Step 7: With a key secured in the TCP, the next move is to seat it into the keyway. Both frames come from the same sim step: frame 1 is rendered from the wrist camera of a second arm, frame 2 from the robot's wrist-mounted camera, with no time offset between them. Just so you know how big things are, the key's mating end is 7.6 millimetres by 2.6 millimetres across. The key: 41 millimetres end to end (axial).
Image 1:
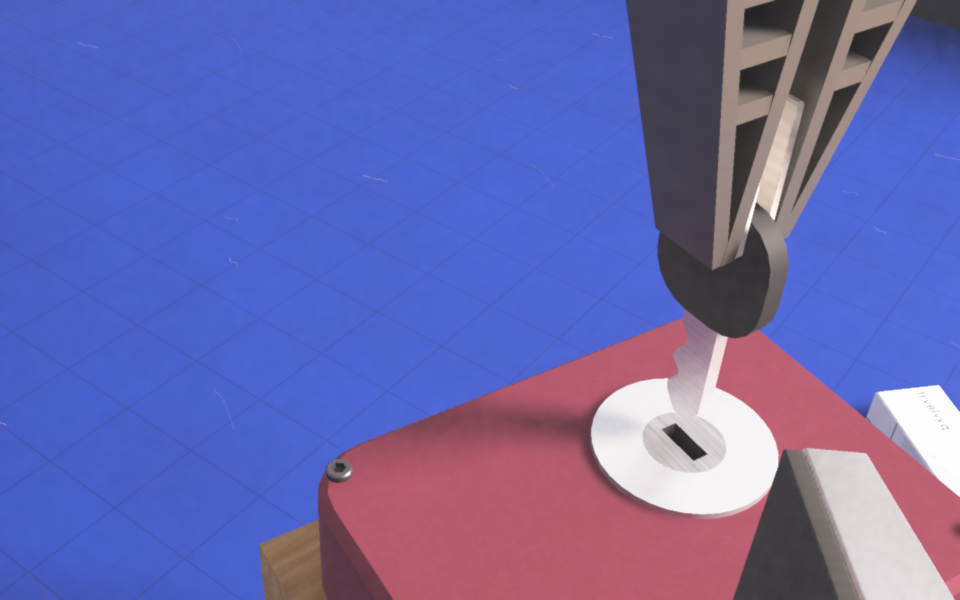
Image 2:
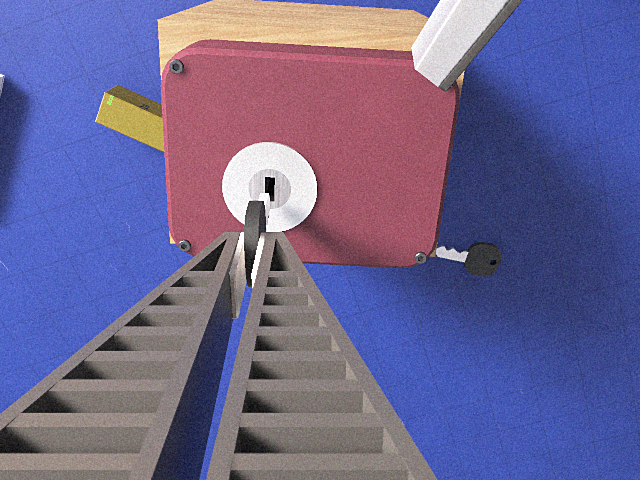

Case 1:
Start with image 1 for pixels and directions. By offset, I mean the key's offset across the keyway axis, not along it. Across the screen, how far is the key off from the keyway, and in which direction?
1.2 mm to the left
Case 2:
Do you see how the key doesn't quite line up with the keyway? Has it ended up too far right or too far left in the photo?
It's ended up too far left.
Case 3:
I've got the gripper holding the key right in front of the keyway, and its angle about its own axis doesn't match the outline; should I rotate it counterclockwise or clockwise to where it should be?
Rotate it 3° clockwise.
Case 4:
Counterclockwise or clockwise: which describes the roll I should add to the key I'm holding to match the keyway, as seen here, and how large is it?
Clockwise, 3°.
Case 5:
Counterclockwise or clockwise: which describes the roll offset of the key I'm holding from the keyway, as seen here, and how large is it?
Counterclockwise, 3°.
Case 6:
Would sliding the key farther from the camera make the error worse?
Yes
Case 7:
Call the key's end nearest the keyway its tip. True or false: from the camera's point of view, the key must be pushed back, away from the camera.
False
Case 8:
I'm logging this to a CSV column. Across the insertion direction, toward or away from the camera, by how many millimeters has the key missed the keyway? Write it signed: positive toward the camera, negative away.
-2.1
